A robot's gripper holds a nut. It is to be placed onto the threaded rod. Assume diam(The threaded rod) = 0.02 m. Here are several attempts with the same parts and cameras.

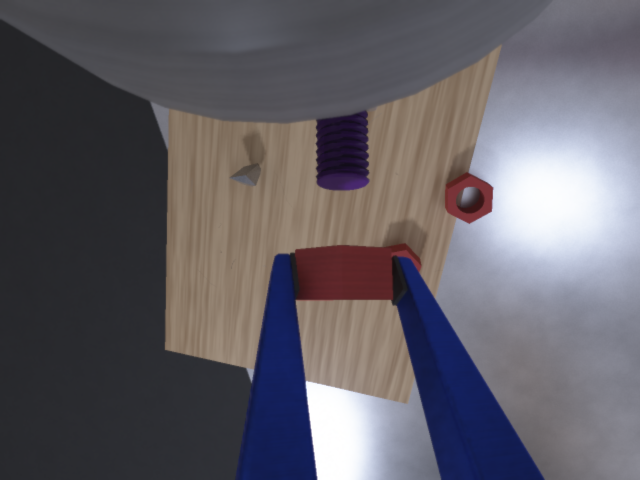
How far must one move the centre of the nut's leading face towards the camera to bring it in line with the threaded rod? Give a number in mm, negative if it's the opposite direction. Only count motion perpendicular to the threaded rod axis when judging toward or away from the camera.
0

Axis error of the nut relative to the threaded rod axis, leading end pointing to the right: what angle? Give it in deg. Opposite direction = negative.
0

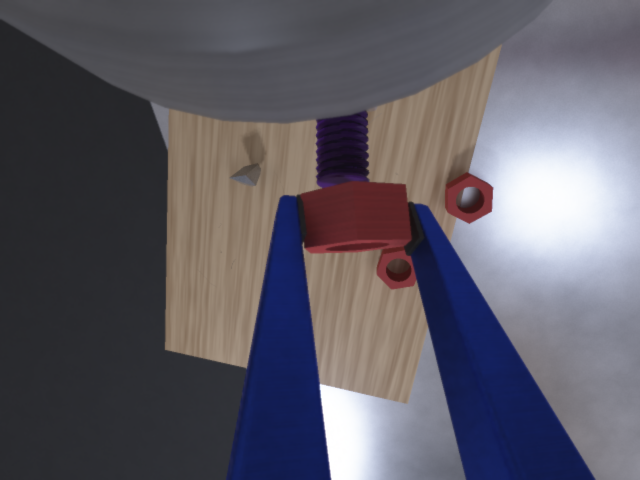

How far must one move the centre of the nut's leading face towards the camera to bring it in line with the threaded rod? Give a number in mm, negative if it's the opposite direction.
-15

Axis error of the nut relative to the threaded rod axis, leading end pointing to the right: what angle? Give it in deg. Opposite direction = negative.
-4

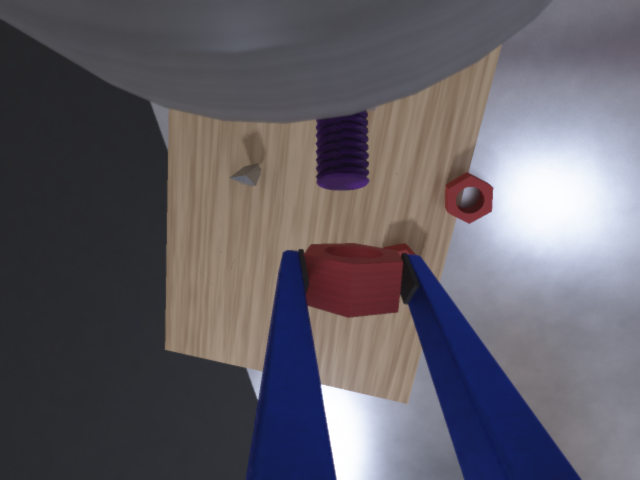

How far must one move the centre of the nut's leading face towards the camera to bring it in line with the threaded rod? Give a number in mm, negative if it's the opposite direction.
-5

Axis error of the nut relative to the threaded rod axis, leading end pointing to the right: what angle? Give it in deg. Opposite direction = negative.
5

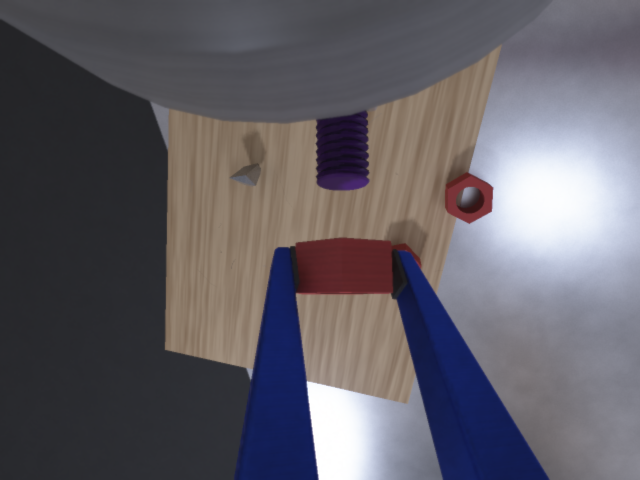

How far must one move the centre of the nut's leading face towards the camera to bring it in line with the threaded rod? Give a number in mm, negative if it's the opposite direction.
0

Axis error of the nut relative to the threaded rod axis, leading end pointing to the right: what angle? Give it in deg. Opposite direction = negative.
0

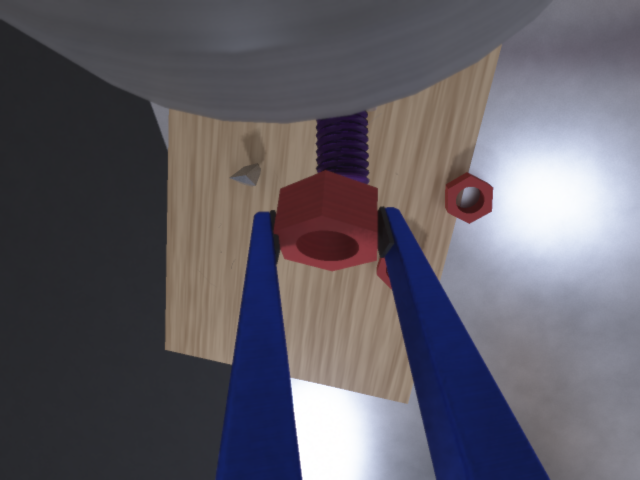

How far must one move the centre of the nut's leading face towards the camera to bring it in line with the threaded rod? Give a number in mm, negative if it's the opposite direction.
-7

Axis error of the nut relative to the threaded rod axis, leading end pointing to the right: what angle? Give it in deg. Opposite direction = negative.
4

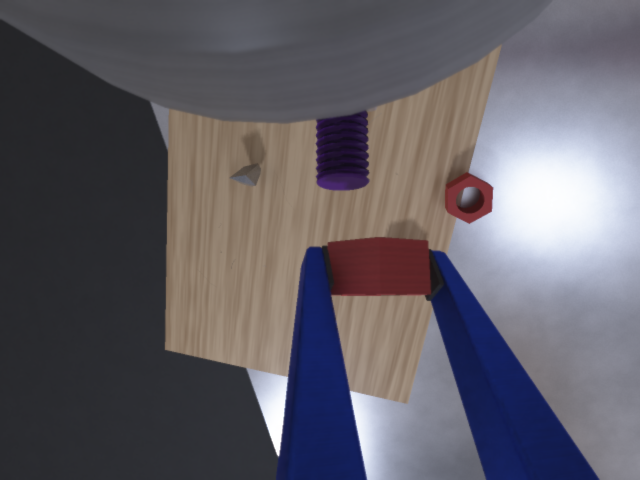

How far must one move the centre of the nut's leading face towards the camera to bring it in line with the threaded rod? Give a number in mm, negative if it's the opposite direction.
-5

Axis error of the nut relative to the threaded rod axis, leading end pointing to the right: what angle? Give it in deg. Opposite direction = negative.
0

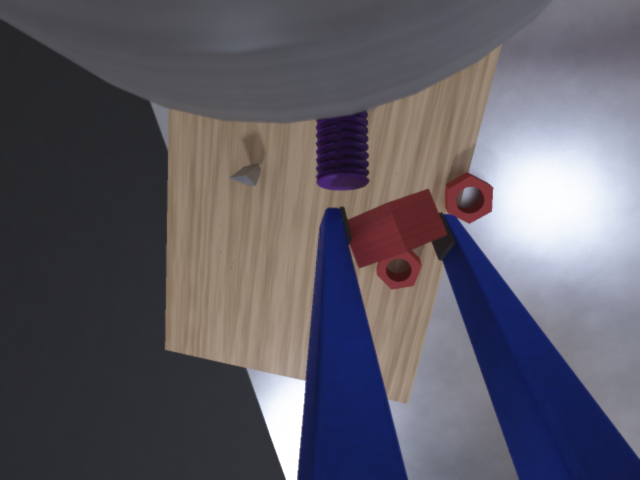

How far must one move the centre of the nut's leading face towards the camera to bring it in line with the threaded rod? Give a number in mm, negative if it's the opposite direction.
3

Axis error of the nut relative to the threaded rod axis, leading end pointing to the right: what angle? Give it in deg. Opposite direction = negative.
-20

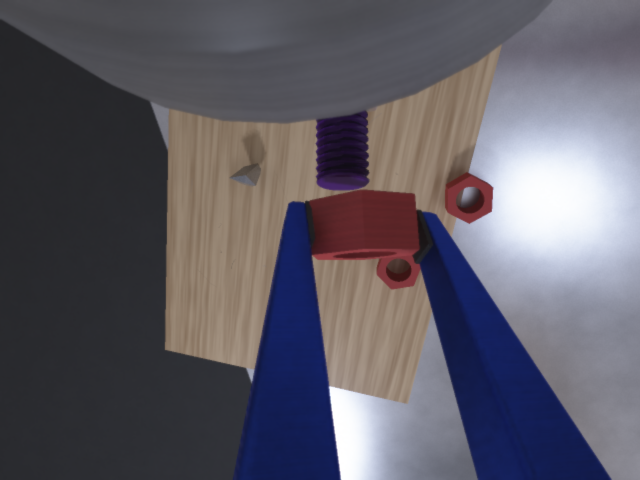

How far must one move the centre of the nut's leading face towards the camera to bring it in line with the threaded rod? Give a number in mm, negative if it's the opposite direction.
-14

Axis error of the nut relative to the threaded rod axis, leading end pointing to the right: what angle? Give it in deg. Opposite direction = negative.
-2
